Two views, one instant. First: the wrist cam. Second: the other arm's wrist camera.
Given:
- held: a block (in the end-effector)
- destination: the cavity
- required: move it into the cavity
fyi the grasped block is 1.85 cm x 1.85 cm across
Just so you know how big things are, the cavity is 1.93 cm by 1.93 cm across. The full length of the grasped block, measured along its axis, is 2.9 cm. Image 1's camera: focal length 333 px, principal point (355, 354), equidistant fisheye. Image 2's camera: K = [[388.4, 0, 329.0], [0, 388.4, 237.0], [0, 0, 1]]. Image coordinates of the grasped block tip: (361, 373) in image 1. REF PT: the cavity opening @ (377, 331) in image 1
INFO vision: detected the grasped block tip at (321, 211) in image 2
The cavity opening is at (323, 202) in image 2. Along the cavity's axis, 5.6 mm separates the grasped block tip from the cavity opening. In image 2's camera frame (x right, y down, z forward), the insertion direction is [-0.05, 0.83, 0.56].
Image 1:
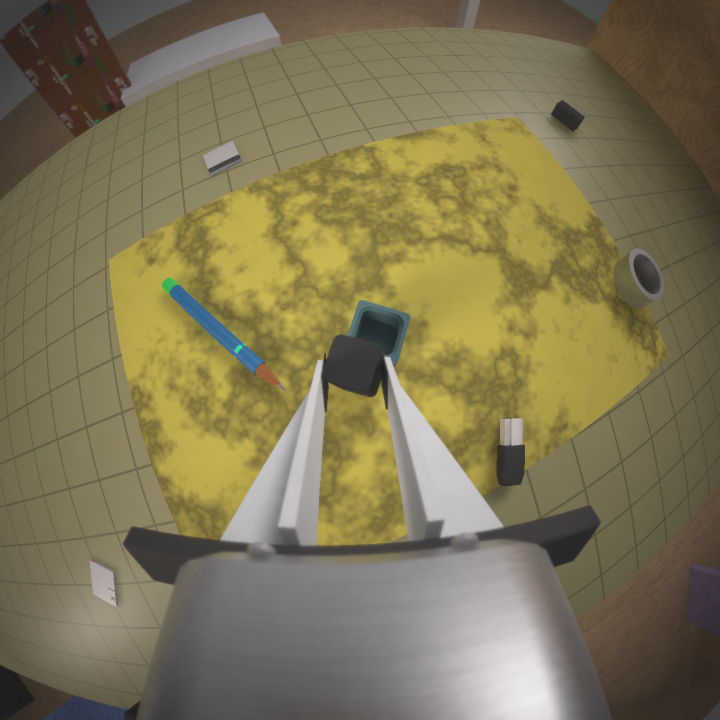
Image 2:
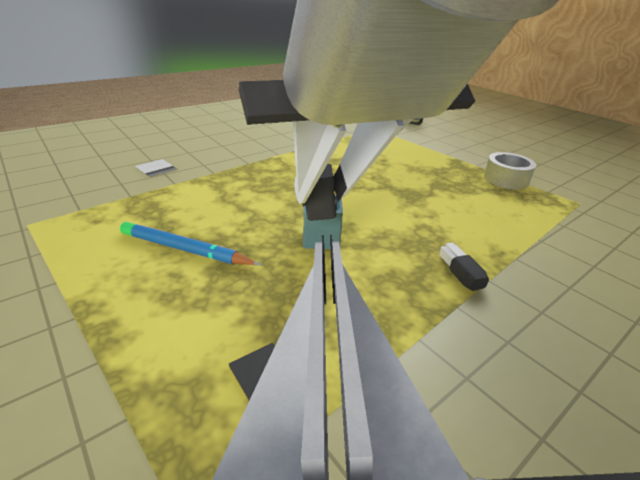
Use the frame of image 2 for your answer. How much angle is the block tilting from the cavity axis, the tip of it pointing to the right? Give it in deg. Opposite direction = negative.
8.0
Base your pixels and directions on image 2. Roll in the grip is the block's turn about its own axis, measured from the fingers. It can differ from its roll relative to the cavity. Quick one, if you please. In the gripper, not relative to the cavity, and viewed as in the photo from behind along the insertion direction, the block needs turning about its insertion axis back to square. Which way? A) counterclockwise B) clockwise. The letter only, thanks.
A
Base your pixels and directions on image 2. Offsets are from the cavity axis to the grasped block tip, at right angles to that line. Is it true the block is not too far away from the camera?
Yes
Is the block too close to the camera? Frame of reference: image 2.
Yes.
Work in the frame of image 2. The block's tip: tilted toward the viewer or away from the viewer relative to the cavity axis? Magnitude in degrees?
away, 2.8 degrees
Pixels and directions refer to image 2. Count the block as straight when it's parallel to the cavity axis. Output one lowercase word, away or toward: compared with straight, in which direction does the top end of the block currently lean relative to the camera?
toward
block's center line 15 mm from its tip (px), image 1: (356, 368)
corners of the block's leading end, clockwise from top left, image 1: (348, 348), (387, 359), (375, 399), (336, 387)
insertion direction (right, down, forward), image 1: [0.00, 0.20, 0.98]
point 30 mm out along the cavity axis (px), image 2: (325, 161)
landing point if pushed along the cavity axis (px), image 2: (321, 219)
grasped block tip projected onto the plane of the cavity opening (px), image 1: (361, 375)
